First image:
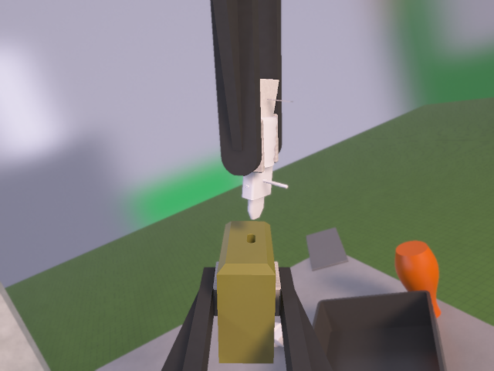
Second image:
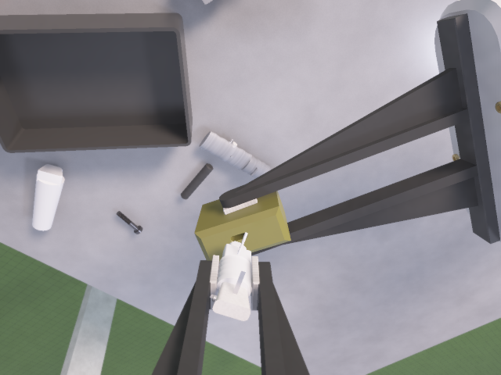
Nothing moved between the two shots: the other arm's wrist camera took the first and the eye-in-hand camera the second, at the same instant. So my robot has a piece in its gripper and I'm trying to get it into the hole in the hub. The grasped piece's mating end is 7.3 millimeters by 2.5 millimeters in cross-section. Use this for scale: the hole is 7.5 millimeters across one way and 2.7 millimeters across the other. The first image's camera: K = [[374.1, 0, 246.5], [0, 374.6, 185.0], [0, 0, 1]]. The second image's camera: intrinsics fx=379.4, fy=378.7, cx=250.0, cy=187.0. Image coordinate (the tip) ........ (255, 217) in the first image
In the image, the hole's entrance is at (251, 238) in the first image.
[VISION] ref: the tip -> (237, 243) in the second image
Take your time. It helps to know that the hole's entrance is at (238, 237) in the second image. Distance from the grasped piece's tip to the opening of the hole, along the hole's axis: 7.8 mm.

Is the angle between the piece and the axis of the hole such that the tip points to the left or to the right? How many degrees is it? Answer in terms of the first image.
left, 3 deg

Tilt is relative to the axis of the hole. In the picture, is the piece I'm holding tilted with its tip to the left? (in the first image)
Yes

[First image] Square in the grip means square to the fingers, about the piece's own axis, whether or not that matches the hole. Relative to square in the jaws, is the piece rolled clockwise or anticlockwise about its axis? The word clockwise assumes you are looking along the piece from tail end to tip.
clockwise

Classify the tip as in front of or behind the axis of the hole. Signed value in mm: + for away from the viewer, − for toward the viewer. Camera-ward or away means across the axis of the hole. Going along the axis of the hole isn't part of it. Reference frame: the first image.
-0.2

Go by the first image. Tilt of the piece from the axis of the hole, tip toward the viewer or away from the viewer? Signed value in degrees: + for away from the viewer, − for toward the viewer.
0

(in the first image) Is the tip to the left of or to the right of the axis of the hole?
right

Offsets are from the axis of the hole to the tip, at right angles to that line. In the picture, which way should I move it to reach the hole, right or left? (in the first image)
left

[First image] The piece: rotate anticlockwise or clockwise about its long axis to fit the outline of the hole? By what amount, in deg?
anticlockwise, 38 deg

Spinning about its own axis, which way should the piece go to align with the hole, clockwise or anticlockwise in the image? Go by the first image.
It should go anticlockwise.
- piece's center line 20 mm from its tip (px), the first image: (258, 161)
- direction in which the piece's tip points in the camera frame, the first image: [-0.06, 0.96, 0.28]
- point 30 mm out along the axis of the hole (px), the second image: (237, 276)
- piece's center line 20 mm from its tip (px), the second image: (235, 267)
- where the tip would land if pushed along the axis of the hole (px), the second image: (238, 234)
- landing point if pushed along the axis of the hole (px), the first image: (254, 238)

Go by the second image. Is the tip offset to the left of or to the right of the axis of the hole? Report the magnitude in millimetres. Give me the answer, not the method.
left, 0.3 mm
